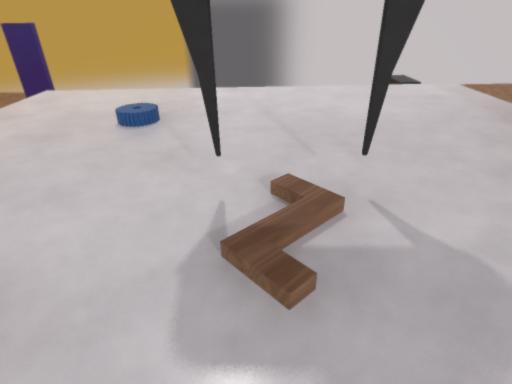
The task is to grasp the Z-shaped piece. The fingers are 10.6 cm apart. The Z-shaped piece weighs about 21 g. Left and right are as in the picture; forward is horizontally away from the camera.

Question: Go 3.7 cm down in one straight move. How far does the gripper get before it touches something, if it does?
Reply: About 3.1 cm
